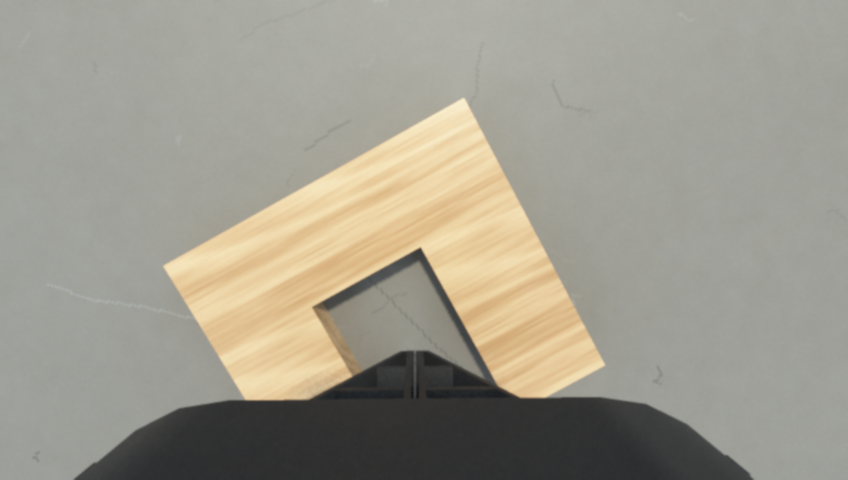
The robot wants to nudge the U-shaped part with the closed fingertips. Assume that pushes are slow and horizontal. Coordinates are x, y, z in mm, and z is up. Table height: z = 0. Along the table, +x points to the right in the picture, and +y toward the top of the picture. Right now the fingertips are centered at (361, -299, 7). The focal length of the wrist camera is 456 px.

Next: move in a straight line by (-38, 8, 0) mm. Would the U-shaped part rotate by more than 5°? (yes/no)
yes
